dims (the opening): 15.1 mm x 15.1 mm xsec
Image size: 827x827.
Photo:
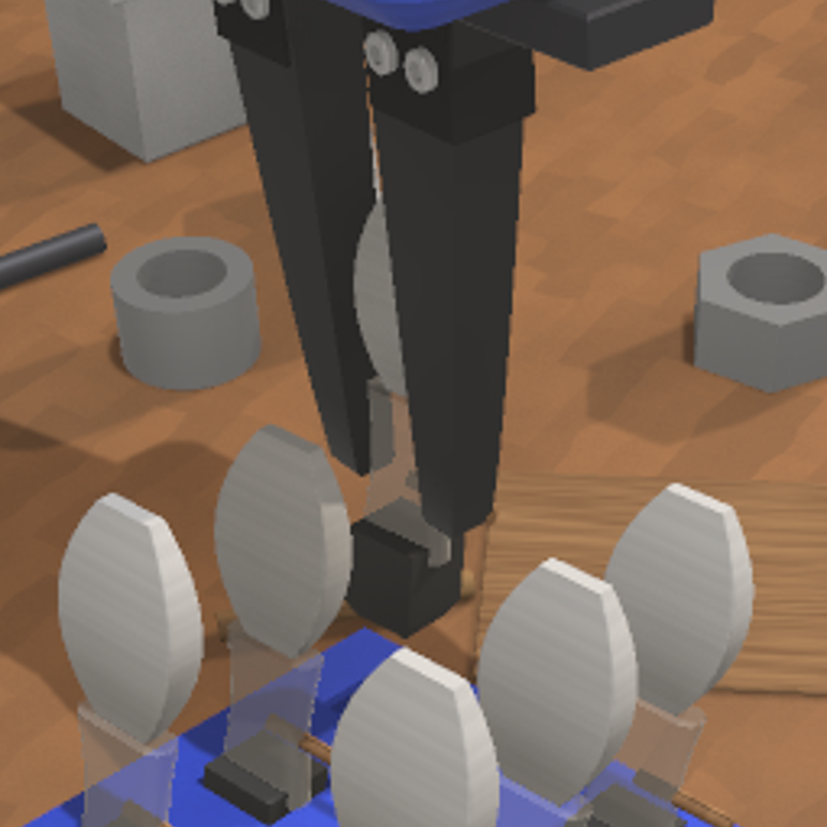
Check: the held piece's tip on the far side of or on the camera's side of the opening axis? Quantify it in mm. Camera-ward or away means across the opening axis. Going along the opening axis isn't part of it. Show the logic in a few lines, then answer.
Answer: Leading end at (401, 614), opening at (386, 705)
Gap along the axis ≈ 14.1 mm
Pushed straight in, it lands at (393, 685)
Its miss has a component of 20.6 px away from the camera
Scale that way ≈ 3.49 px/mm
Offset = 20.6 / 3.49 = 5.9 mm
Answer: 5.9 mm to the far side
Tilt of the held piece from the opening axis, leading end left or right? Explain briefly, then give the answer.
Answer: Leading end at (401, 614)
20 mm back along its center line: (408, 505)
If it were straight, that would be at (414, 505)
The difference has a component of 6.5 px left
At about 6.48 px/mm, that's 6.5 / 6.48 = 1.0 mm
Its back end leans asin(1.0 / 20) = 3° that way, so its leading end points right
Answer: right
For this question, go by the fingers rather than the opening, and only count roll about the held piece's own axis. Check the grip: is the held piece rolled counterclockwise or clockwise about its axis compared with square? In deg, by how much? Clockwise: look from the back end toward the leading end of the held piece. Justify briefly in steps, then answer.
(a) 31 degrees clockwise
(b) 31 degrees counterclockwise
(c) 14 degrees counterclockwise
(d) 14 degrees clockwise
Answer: Across its leading end, its midline runs from (377, 601) to (426, 626)
Square in the fingers, that would run from (382, 599) to (420, 629)
So it's rolled about 14° counterclockwise
Answer: c
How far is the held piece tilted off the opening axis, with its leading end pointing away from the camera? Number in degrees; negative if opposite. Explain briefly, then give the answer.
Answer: If it were straight, the held piece would be seen about 58° from end-on
It's seen about 57° from end-on
Its back end leans 58 - 57 = 1° towards the camera, so its leading end points away from the camera
Answer: 1
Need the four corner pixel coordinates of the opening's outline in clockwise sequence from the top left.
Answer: (320, 704), (379, 668), (450, 706), (392, 744)
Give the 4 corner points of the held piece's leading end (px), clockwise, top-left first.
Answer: (356, 614), (397, 589), (446, 613), (405, 639)
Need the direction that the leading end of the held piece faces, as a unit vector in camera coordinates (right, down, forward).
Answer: [-0.05, 0.80, 0.59]
